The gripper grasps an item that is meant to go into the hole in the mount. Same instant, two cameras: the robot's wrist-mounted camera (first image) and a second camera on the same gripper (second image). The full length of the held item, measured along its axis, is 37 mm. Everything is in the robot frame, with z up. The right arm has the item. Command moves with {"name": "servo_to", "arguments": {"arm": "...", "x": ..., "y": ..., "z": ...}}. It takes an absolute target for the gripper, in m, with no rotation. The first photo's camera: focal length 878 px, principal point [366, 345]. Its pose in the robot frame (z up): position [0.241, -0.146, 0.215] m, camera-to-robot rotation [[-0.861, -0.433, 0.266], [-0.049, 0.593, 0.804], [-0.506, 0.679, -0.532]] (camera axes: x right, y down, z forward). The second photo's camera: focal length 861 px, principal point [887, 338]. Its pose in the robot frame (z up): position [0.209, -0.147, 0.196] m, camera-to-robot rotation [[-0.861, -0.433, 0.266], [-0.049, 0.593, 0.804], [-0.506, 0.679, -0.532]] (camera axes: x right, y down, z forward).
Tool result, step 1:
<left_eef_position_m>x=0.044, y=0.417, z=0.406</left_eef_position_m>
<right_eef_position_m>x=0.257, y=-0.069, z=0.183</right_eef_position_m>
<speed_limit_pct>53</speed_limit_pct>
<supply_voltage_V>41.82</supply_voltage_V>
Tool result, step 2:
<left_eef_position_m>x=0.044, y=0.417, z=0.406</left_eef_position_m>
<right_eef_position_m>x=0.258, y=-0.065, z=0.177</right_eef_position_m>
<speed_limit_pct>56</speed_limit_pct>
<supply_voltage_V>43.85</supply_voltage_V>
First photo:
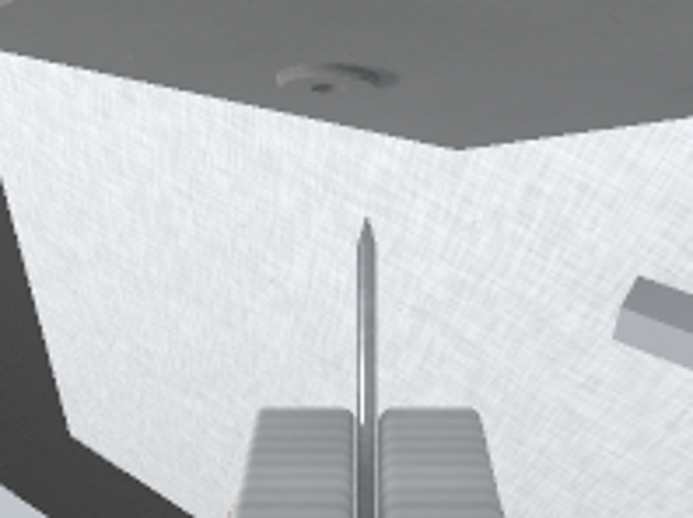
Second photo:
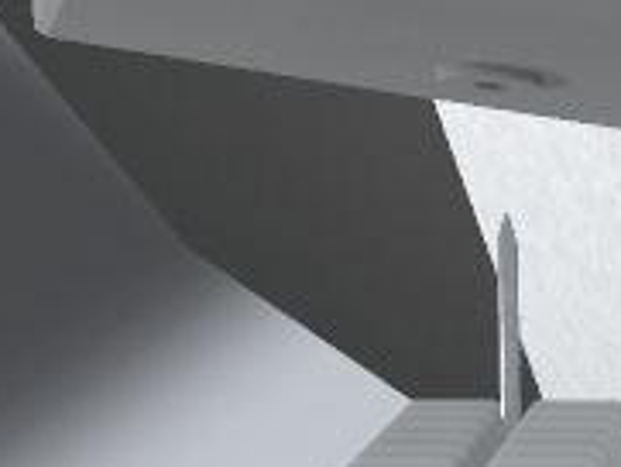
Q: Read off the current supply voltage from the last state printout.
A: 43.85 V
